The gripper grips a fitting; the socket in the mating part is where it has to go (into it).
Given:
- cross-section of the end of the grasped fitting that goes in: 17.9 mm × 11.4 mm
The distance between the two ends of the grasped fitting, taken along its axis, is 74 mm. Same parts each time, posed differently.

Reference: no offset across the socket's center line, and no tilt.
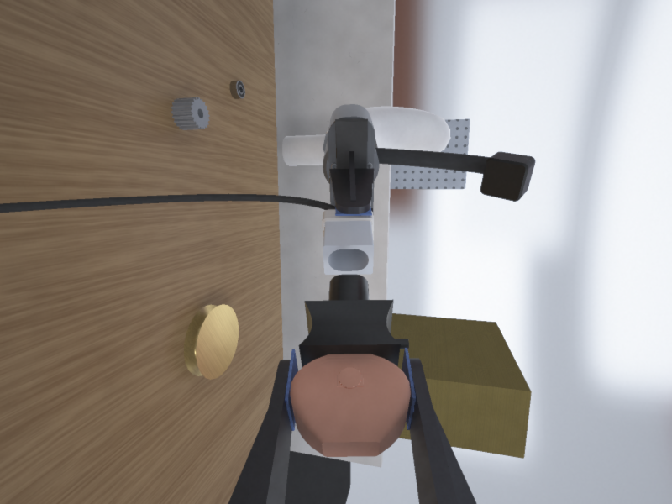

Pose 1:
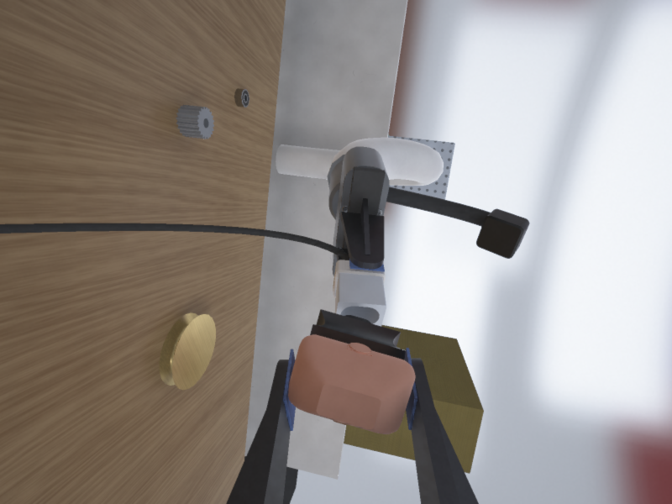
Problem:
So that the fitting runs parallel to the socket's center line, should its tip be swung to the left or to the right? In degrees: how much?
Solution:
2 deg left

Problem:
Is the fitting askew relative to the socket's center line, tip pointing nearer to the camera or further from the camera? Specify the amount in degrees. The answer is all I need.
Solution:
32 deg further

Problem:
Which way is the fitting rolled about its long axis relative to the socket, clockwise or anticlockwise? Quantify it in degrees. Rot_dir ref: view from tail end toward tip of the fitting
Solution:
7 deg clockwise

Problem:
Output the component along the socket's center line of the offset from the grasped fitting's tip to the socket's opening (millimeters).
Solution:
11.3

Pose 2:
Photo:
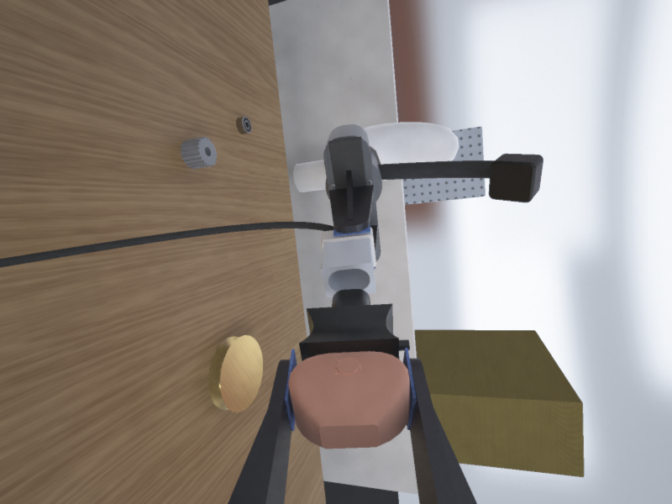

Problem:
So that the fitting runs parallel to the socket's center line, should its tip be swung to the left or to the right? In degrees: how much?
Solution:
1 deg left

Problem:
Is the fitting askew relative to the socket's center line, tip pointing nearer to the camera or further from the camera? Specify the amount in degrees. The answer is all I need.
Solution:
9 deg further

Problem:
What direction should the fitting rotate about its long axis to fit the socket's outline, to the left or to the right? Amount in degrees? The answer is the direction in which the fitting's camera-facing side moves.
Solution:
3 deg left

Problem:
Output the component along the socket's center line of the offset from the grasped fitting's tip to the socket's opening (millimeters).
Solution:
6.9

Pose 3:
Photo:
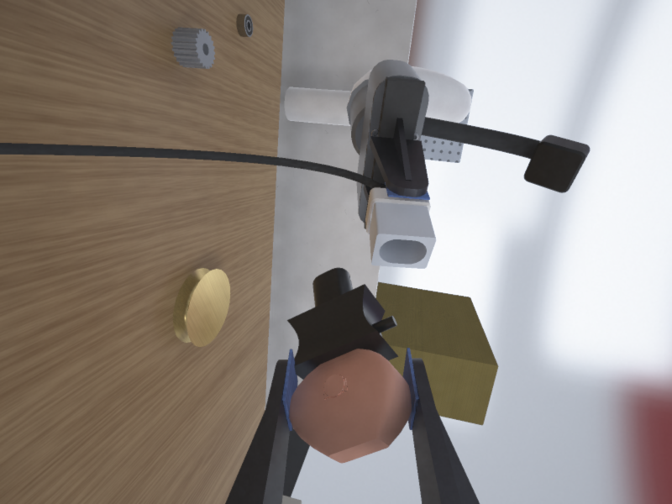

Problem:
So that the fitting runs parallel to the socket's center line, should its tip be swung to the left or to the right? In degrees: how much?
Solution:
9 deg right

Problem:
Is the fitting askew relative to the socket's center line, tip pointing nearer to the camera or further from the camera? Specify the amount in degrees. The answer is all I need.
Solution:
1 deg further

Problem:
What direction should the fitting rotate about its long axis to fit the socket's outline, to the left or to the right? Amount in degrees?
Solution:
33 deg right

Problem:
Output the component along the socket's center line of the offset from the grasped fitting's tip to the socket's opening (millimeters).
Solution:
1.7
